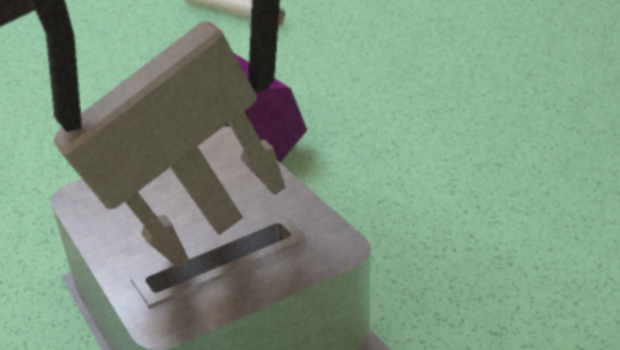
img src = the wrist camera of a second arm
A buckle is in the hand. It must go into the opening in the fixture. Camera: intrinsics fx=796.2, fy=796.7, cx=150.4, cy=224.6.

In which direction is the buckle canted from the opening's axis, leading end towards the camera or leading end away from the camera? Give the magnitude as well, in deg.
10 degrees away
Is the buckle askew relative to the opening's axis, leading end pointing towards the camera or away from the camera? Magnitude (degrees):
10 degrees away
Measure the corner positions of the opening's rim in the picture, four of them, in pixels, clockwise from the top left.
[143, 278], [279, 221], [293, 235], [154, 294]
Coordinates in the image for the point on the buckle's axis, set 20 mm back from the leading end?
[188, 164]
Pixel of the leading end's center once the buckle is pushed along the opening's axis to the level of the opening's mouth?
[229, 240]
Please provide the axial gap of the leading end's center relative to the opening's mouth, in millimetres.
5.5
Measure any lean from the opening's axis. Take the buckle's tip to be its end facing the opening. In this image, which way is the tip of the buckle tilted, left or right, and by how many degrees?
Right, 19 degrees
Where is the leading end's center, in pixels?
[227, 222]
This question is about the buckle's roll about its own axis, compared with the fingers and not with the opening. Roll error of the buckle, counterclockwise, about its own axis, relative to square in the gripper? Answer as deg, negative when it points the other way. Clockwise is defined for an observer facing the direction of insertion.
1
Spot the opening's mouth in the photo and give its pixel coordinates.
[218, 256]
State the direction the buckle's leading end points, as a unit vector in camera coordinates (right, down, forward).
[0.46, 0.59, 0.67]
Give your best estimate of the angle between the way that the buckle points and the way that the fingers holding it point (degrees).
29
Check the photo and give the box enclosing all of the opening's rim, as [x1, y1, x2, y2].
[143, 221, 293, 294]
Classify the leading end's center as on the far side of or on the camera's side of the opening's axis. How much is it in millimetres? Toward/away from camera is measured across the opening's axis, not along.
4.9 mm to the far side
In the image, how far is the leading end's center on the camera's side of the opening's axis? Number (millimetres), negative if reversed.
-4.9
